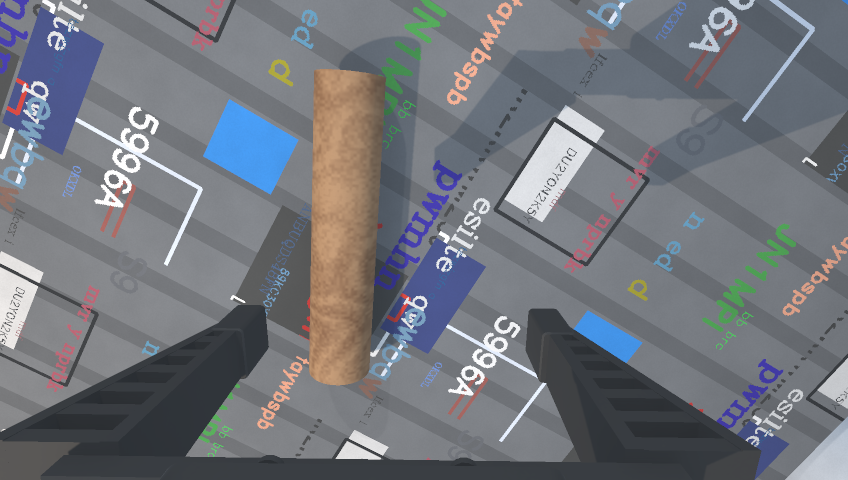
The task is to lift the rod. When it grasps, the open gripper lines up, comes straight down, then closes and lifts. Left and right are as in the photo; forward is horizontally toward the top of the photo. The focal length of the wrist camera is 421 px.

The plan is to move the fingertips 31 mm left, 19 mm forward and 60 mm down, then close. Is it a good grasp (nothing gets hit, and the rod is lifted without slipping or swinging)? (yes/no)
no
